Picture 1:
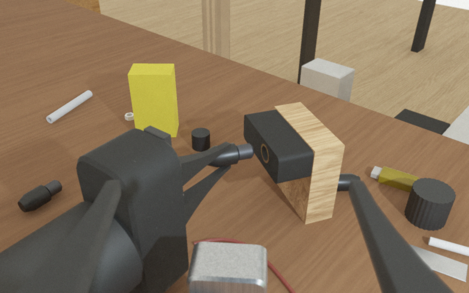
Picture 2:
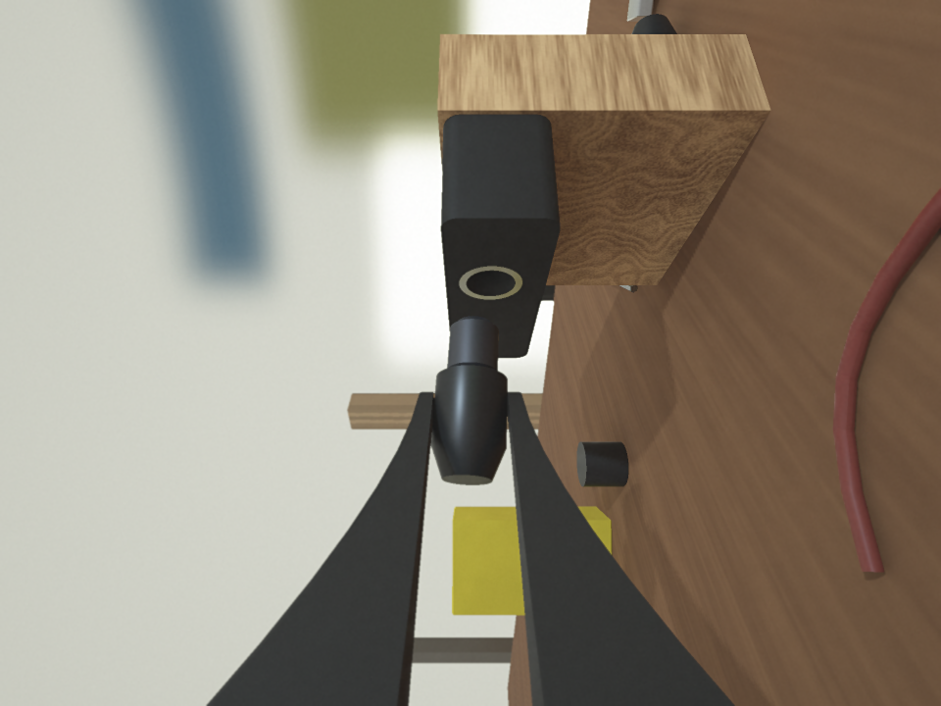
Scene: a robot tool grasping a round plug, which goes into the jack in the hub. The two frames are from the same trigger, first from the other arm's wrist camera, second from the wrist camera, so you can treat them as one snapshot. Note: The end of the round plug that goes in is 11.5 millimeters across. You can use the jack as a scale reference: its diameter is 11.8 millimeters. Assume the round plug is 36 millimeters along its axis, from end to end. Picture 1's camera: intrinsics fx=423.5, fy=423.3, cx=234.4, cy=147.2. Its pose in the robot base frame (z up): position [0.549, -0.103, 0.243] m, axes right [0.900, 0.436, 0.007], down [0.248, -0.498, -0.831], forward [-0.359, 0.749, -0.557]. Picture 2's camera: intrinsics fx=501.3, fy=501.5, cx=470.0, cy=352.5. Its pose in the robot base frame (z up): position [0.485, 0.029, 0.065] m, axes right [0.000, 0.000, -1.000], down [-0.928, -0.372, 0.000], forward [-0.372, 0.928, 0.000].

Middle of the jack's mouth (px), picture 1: [264, 153]
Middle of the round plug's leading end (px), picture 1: [251, 150]
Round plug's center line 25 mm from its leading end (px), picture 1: [220, 155]
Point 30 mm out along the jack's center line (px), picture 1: [227, 160]
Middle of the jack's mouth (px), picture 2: [490, 283]
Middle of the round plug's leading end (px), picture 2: [474, 324]
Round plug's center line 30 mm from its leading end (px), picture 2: [468, 450]
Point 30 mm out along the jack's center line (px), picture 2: [493, 403]
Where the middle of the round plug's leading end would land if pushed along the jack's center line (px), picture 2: [474, 287]
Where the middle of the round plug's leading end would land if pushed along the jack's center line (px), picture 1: [264, 148]
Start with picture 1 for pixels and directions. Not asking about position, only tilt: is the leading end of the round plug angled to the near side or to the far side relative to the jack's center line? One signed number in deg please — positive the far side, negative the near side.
3
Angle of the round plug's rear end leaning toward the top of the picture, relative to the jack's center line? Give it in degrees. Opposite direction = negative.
1
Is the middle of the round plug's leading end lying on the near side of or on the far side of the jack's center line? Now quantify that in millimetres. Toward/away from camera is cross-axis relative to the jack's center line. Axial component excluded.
Near side, 1.0 mm
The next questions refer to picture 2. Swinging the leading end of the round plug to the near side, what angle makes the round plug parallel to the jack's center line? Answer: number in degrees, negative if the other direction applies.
2
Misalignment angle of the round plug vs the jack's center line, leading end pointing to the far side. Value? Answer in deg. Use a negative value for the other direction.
2
